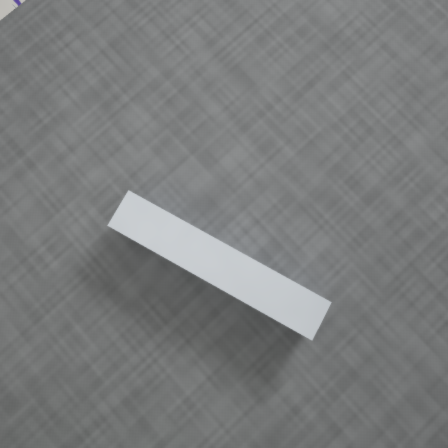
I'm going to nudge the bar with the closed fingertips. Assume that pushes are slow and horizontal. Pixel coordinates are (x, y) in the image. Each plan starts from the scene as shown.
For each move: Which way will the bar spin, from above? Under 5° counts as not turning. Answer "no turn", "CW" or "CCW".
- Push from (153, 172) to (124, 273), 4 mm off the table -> CCW
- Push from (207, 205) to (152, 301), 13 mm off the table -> CCW
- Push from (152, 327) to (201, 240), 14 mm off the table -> CW
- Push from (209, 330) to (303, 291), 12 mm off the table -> CCW
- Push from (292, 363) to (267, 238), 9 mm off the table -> CCW
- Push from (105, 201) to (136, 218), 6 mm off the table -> no turn
